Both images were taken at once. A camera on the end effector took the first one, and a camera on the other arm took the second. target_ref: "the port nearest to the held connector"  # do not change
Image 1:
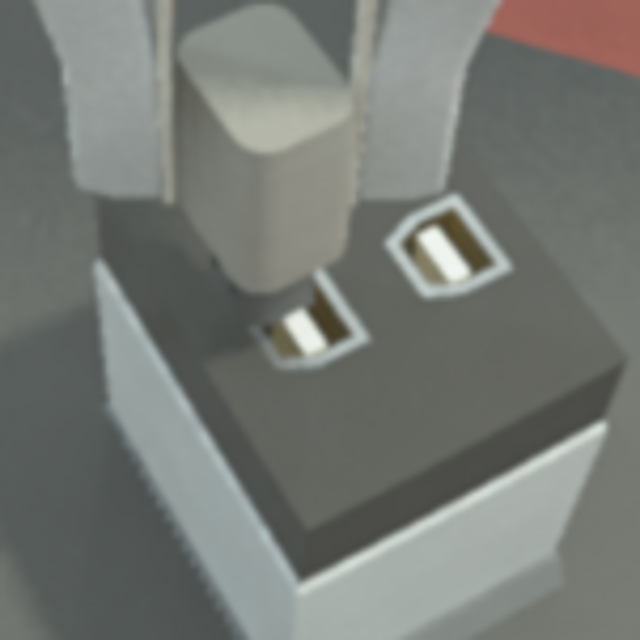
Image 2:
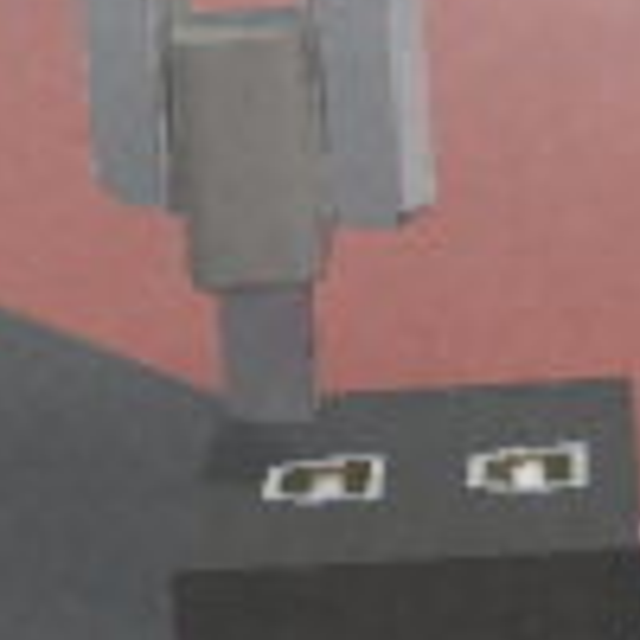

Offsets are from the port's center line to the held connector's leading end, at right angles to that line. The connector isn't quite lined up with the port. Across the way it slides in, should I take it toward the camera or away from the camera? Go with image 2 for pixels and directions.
toward
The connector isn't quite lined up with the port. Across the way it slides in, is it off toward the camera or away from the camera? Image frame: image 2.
away
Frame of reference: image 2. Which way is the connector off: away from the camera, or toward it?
away
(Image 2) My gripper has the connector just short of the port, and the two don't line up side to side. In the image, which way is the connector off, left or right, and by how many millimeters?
Left, 3.5 mm
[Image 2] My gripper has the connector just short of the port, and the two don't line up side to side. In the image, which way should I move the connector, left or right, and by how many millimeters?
Right, 3.5 mm
